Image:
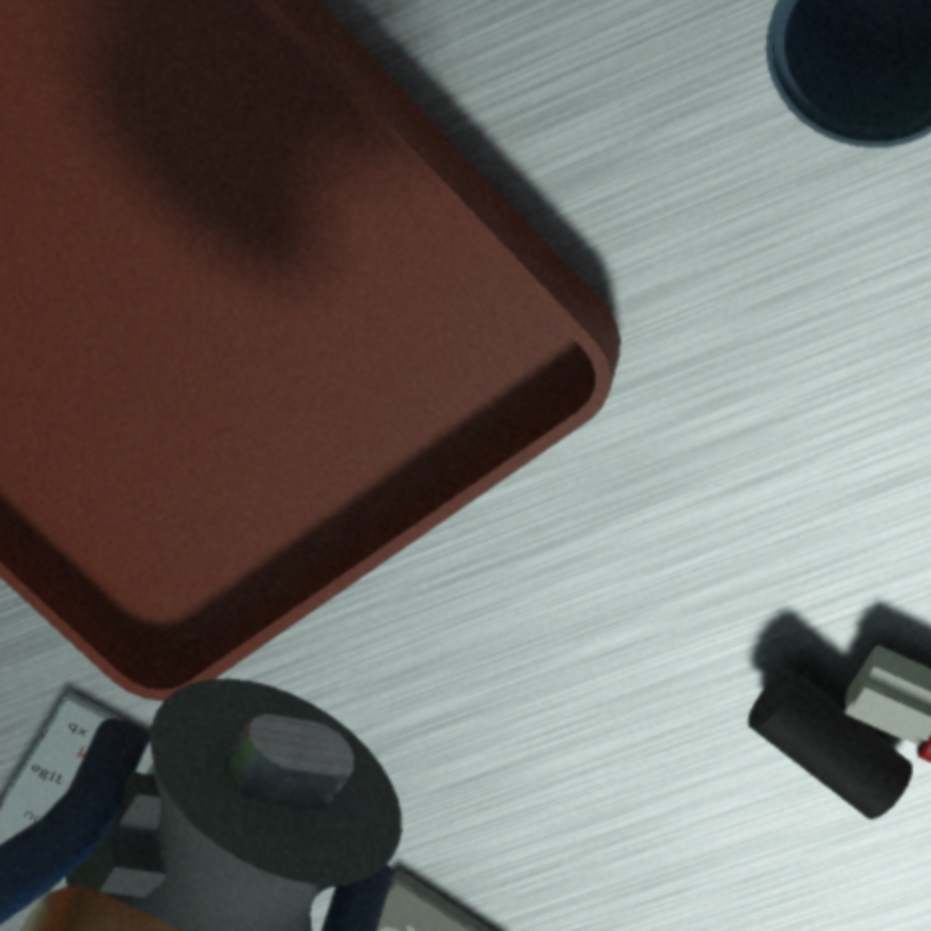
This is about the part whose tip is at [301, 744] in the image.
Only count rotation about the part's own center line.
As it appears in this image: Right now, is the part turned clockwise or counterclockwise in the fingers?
counterclockwise
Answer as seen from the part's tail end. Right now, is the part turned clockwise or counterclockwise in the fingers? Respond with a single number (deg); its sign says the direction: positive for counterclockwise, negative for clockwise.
-28
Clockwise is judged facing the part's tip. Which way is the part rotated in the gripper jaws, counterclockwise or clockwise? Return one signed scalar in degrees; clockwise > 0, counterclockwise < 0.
-28
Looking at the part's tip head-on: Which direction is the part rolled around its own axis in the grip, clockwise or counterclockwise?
counterclockwise
